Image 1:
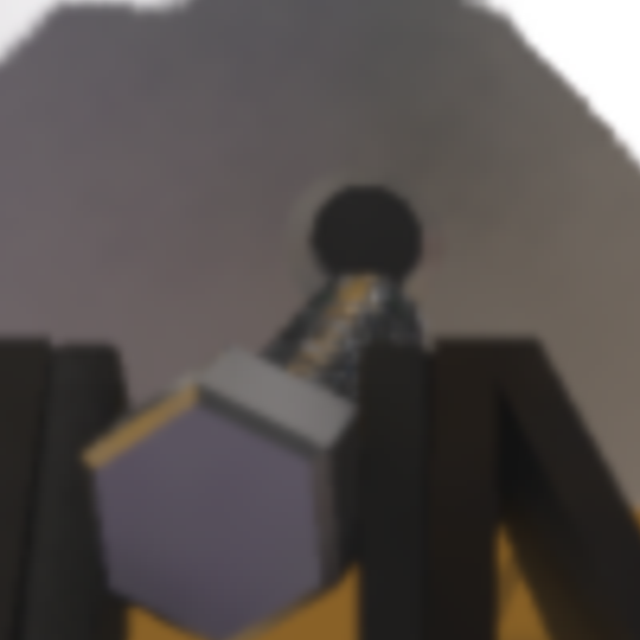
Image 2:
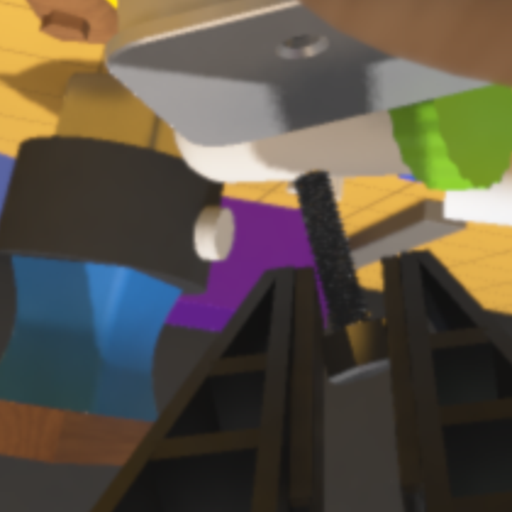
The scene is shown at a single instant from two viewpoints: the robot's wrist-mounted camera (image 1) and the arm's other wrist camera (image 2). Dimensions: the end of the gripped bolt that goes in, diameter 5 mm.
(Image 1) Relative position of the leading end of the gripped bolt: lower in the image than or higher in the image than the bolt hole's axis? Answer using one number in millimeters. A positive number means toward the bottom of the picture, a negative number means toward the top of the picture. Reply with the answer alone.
-1
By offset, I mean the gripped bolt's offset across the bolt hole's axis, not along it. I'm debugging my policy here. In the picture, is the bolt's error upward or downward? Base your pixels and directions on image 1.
Upward
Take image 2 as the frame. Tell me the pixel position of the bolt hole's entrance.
(302, 47)
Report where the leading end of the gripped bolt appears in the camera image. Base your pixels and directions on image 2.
(310, 176)
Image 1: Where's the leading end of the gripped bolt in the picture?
(365, 332)
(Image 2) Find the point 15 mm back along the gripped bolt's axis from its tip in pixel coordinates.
(344, 298)
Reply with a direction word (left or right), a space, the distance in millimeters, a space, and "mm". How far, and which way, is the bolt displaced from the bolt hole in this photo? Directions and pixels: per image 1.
right 2 mm
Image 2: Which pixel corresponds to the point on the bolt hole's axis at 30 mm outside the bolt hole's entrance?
(343, 279)
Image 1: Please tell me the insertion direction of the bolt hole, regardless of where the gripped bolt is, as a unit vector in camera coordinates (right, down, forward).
[0.07, -0.28, 0.96]
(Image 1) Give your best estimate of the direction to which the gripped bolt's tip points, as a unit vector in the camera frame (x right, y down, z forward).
[0.18, -0.27, 0.95]
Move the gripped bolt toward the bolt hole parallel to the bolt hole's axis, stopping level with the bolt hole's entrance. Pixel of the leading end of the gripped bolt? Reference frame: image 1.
(404, 233)
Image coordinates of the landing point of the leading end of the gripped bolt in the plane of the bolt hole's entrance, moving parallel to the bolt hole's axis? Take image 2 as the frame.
(289, 51)
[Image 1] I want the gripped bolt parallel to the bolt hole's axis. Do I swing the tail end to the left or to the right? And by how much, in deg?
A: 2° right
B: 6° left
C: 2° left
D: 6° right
D
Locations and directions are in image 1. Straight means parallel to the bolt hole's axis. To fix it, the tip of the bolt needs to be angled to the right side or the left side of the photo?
It needs to be angled to the left side.
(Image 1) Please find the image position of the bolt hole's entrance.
(363, 246)
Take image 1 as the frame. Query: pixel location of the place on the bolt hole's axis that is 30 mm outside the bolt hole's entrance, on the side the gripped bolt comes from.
(273, 447)
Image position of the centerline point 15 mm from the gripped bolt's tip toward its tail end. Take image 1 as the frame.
(274, 444)
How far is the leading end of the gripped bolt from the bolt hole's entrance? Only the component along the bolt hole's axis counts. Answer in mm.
17 mm
